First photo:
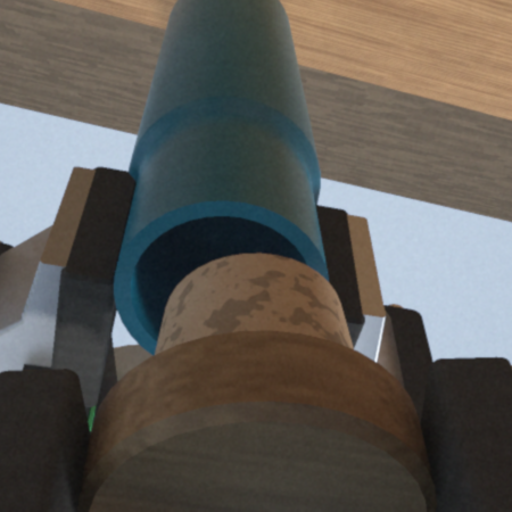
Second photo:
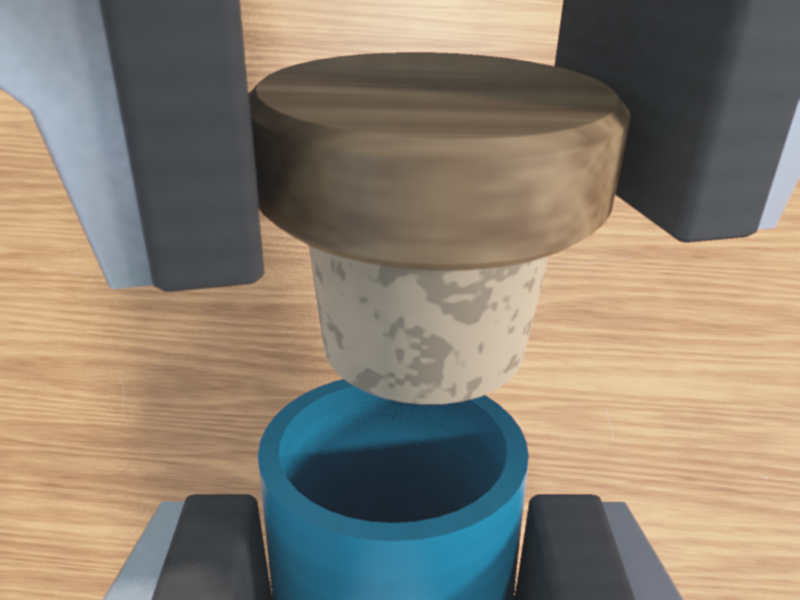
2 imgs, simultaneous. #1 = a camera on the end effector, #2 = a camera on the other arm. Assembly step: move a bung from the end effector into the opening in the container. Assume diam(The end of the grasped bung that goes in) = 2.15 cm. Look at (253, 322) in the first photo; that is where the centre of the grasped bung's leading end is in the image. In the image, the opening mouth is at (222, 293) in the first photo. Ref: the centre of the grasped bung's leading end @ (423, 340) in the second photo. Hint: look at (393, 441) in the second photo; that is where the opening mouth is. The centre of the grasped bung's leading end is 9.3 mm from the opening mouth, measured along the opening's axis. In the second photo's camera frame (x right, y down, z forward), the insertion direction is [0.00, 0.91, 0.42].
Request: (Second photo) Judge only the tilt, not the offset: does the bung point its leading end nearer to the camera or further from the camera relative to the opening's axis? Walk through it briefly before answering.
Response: If it were straight, the bung would be seen about 62° from end-on
It's seen about 56° from end-on
Its back end leans 62 - 56 = 6° nearer to the camera, so its leading end points further from the camera
So: further

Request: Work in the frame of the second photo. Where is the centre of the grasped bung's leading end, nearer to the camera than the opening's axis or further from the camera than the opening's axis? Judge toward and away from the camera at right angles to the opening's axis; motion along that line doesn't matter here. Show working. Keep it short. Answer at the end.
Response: The second photo: leading end at (423, 340), opening at (393, 441)
The first photo: leading end at (253, 322), opening at (222, 293)
Let g be the gap along the axis, d the offset away from the second photo's camera, and s the offset to the right in the second photo
s ≈ 2.9 mm
In the second photo it looks 9.7 mm out along the axis: 0.8 g + 0.6 d - 0.02 s = 9.7
In the first photo it looks 3.0 mm out along the axis: 0.6 g - 0.78 d + 0.16 s = 3.0
Solving: g = 9.3 mm, d = 3.9 mm
So: further

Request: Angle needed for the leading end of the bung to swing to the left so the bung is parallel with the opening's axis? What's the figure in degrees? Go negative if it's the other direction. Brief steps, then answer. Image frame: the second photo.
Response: Leading end at (423, 340)
20 mm back along its center line: (433, 139)
If it were straight, that would be at (427, 133)
The difference has a component of 4.7 px to the right
At about 11.89 px/mm, that's 4.7 / 11.89 = 0.4 mm
Its back end leans asin(0.4 / 20) = 1° that way, so its leading end points to the left
So: -1

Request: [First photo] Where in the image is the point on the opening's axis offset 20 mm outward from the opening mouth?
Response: (218, 416)

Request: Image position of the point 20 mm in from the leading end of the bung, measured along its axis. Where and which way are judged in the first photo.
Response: (257, 484)

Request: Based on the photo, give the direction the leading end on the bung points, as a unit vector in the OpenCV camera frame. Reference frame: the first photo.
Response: [-0.03, -0.55, 0.83]

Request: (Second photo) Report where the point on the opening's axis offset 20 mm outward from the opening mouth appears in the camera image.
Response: (393, 251)

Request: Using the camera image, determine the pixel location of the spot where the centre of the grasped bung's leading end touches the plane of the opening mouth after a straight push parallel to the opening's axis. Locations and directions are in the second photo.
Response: (421, 419)

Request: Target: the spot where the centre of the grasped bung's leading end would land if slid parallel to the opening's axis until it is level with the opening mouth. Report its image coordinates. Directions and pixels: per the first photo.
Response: (252, 272)
